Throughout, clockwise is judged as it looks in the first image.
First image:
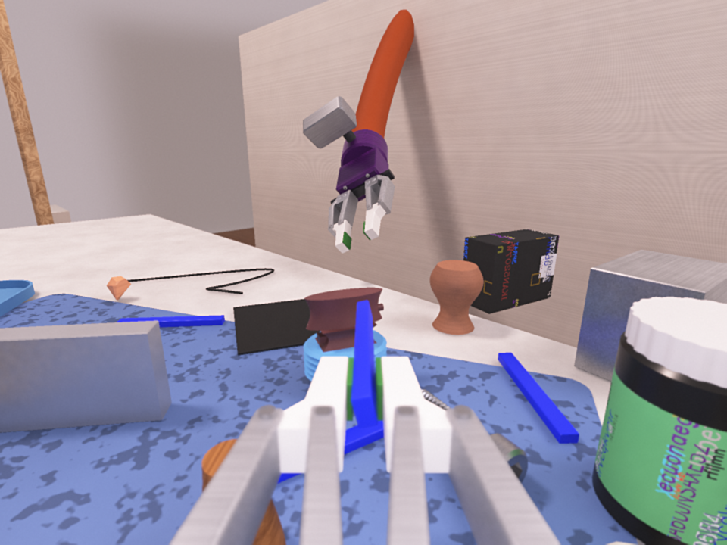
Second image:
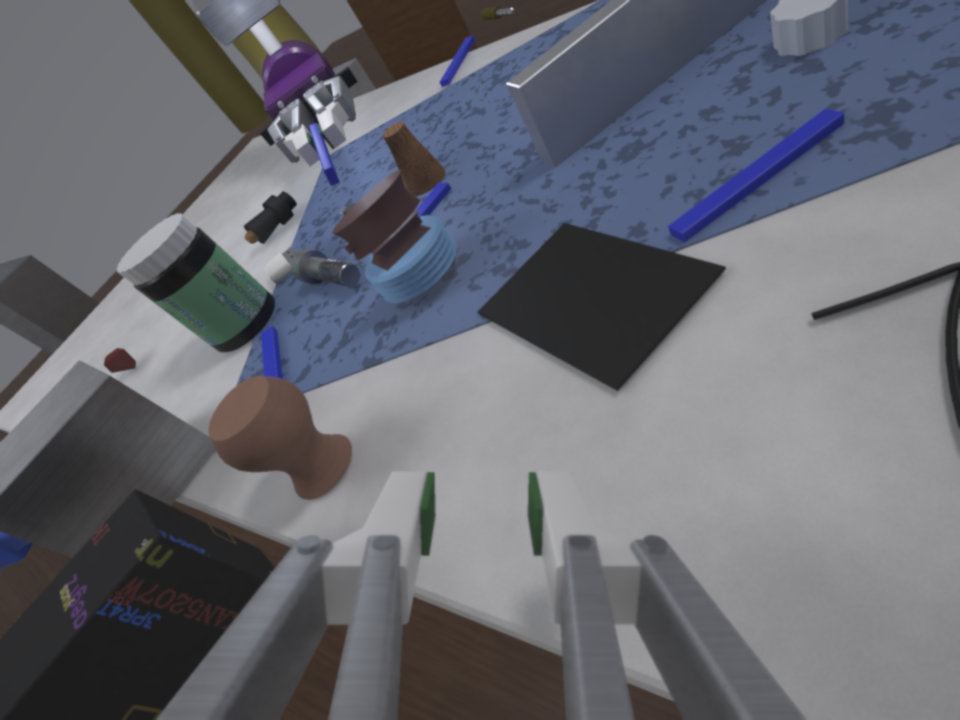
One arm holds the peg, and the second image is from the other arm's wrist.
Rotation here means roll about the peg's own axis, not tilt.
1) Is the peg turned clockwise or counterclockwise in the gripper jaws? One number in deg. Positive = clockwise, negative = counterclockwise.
-13
